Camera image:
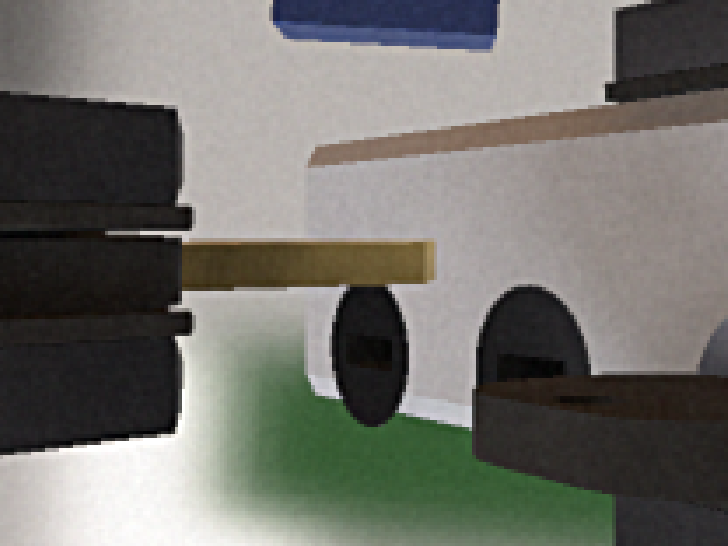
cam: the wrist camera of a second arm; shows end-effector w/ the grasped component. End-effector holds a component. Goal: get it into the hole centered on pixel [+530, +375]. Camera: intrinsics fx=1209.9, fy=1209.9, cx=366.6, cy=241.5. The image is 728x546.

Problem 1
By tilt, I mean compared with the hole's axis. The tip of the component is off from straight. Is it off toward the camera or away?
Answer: away
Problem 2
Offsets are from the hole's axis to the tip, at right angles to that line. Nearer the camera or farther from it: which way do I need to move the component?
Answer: Farther from it.
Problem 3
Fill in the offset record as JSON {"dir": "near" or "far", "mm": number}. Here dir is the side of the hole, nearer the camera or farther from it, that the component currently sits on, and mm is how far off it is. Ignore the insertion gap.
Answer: {"dir": "near", "mm": 2.8}
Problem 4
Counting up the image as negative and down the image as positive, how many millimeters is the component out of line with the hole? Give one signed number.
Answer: -8.8 mm
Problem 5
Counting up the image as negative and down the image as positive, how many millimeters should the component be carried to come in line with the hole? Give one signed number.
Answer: +8.8 mm
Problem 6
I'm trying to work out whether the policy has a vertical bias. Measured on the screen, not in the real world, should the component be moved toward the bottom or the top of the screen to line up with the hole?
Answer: Bottom
